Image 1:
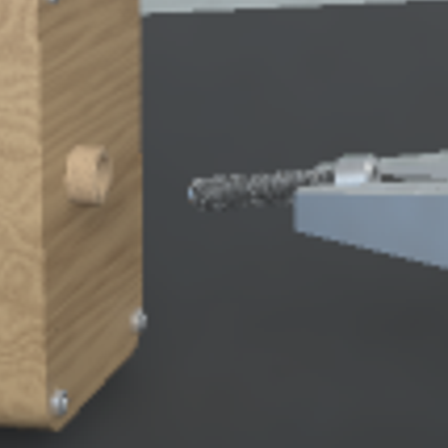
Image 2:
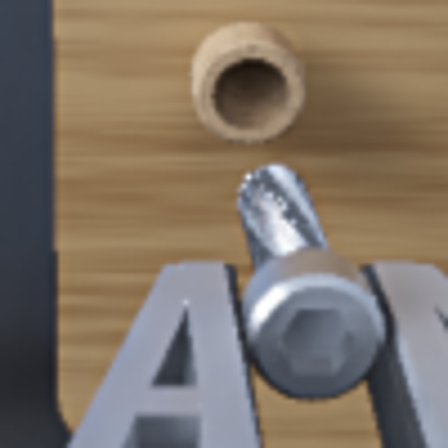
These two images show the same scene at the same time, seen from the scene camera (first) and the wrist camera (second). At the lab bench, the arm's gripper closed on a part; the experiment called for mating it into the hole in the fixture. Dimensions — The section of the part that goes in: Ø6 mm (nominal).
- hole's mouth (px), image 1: [102, 176]
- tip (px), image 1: [195, 195]
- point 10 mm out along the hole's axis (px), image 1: [158, 179]
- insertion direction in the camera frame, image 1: [-0.99, -0.05, 0.14]
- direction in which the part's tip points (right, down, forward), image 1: [-0.98, 0.09, 0.17]
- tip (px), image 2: [272, 198]
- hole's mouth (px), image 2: [250, 94]
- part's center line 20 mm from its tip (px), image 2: [297, 279]
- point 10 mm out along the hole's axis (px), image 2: [259, 138]
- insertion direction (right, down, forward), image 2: [0.00, -0.51, 0.86]
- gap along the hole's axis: 16 mm
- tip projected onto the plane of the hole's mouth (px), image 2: [256, 121]
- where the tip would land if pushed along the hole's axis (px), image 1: [104, 190]
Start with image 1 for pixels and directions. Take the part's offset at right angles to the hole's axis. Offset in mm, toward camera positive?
-1 mm
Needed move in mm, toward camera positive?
1 mm
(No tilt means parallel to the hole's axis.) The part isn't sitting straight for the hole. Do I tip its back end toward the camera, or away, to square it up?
Away
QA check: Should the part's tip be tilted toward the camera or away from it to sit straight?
The tip should be tilted 2° toward the camera.
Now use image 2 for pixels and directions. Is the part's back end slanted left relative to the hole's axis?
no
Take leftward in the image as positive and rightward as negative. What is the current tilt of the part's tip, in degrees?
2°
